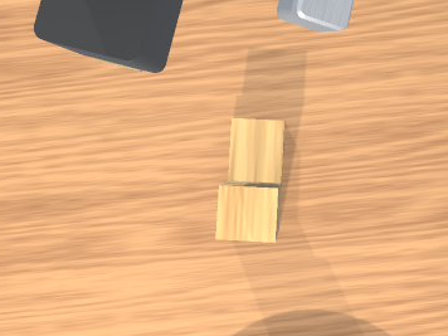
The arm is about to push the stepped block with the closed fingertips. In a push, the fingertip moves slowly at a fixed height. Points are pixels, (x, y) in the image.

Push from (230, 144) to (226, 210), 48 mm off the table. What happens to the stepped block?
It slides, and turns counterclockwise by about 35° (seen from above).
